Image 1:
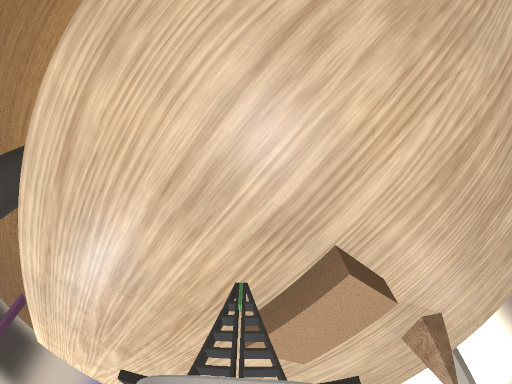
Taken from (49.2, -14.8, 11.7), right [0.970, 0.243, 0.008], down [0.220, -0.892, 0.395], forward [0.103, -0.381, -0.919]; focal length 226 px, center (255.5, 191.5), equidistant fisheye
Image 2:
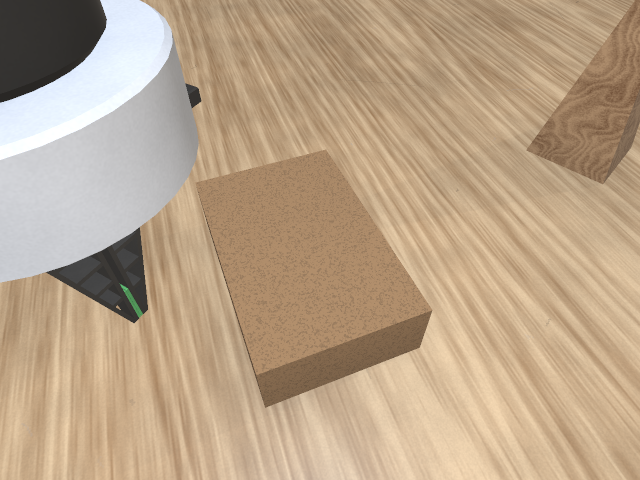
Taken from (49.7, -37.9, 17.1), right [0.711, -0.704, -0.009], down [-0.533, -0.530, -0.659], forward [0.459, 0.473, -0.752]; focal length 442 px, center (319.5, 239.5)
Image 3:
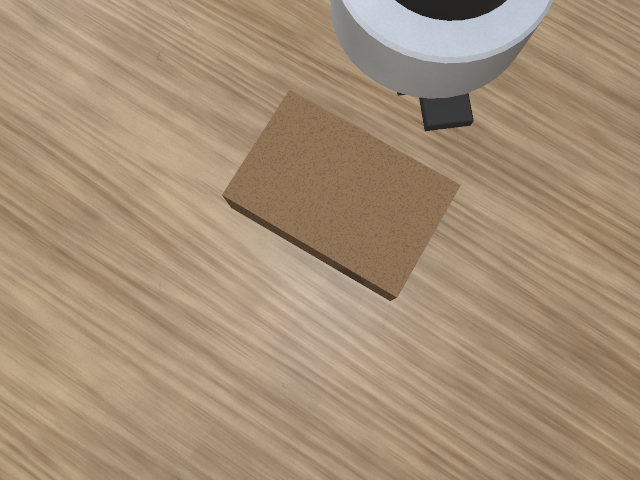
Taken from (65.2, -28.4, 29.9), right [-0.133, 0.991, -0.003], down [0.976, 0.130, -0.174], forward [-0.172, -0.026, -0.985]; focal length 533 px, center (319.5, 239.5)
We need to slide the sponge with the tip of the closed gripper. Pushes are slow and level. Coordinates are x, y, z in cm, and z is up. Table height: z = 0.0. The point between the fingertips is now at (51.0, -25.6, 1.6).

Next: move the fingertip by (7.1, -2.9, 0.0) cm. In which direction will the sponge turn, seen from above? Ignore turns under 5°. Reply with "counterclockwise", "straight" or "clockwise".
straight
